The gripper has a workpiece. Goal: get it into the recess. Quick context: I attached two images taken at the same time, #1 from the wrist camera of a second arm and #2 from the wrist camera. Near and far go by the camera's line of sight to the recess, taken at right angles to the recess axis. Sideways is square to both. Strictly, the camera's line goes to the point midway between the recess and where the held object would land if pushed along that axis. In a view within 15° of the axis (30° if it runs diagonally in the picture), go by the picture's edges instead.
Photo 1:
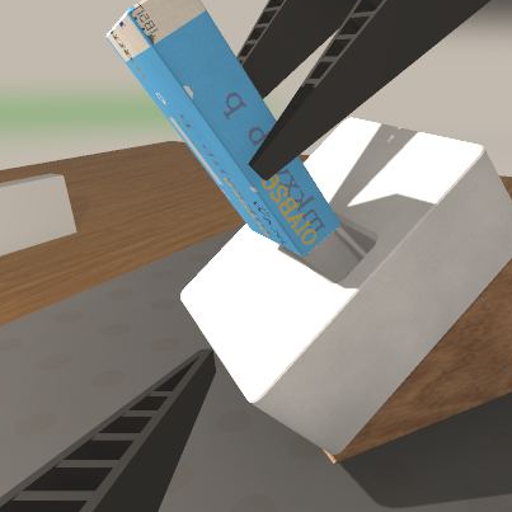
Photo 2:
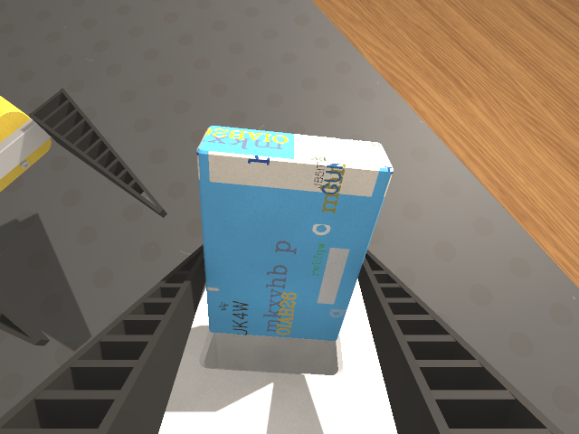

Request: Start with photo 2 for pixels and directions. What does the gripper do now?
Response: Swing the workpiece's back end 4° left and 10° to the far side, pivoting on its tip. Twist it 3° clockwise, as seen from its back end. Shift the workpiece 5.5 mm to the near side. Then slide it straight in.
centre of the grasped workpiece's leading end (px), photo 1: (292, 228)
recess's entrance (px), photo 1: (320, 238)
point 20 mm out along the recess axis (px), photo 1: (290, 205)
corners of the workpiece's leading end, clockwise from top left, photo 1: (252, 230), (283, 205), (341, 226), (305, 256)
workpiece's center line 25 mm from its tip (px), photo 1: (256, 176)
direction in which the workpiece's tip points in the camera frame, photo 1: [0.46, 0.70, 0.55]
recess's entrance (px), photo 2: (272, 347)
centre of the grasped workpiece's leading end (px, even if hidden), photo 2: (274, 319)
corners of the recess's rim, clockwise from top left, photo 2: (214, 326), (335, 333), (339, 372), (201, 364)
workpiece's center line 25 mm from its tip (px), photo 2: (279, 283)
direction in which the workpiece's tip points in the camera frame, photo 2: [-0.10, 0.79, 0.60]
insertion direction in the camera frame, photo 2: [-0.02, 0.88, 0.47]
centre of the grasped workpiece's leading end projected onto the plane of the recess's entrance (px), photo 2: (274, 338)
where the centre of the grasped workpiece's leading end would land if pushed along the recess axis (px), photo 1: (311, 247)
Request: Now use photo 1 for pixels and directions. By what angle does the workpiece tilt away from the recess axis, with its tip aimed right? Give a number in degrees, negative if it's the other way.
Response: -8
